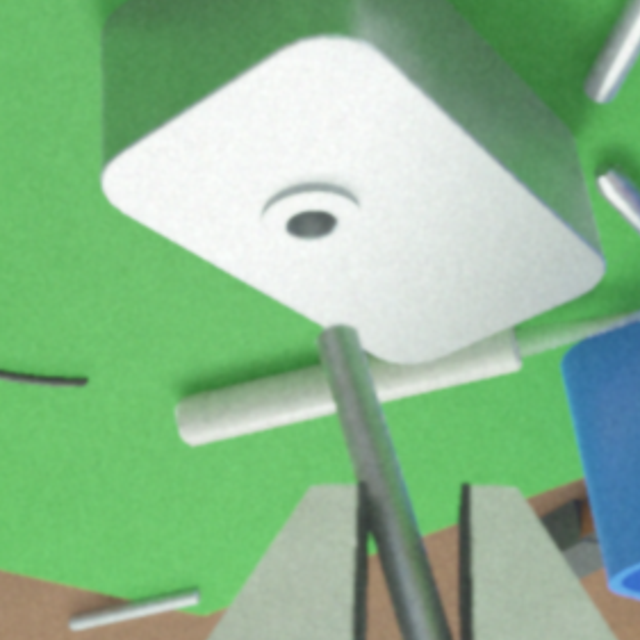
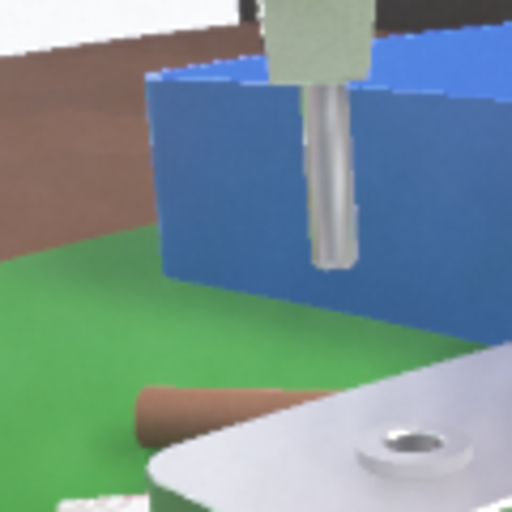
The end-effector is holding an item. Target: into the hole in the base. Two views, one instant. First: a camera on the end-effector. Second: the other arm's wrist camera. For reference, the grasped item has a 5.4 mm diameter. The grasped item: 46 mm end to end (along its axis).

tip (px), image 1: (335, 330)
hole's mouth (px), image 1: (311, 225)
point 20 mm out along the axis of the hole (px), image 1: (325, 351)
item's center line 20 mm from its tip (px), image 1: (378, 475)
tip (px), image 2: (335, 268)
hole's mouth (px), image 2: (413, 441)
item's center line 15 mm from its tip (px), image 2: (327, 140)
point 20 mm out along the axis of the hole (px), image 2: (408, 282)
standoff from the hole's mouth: 22 mm
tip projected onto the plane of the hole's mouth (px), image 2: (344, 441)
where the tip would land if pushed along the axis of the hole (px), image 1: (318, 187)

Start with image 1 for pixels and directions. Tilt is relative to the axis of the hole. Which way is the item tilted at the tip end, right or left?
Left

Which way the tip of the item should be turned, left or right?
It should be turned to the right.

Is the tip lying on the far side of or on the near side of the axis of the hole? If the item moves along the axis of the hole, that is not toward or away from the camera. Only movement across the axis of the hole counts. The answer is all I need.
near side
